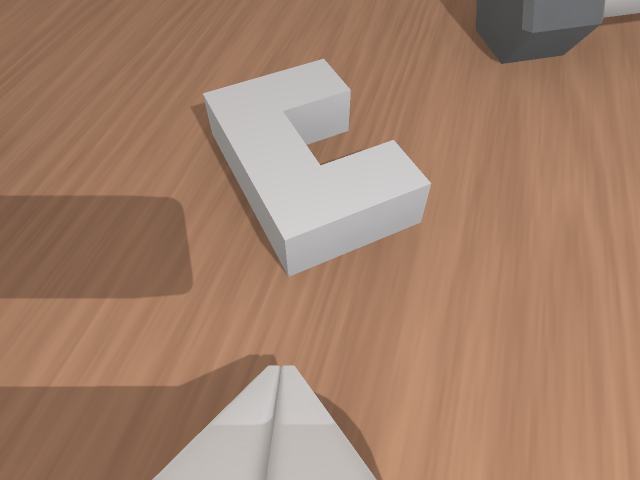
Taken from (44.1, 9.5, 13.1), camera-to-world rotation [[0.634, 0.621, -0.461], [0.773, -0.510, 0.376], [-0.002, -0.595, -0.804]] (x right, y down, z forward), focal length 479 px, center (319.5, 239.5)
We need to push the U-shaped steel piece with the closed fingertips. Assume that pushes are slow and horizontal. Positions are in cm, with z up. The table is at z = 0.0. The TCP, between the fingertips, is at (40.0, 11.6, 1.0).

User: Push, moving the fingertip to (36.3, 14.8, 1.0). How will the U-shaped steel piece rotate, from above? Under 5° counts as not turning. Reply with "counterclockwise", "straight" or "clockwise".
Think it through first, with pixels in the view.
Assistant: The push goes from (281, 377) to (293, 228).
In the view, it goes mostly up.
The center of mass is at (299, 158).
The push's line passes through the center of mass.
Pushing up, through the center of mass, slides it with almost no turn.
Answer: straight

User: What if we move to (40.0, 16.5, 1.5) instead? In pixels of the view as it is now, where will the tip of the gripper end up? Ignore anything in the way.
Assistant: (415, 266)
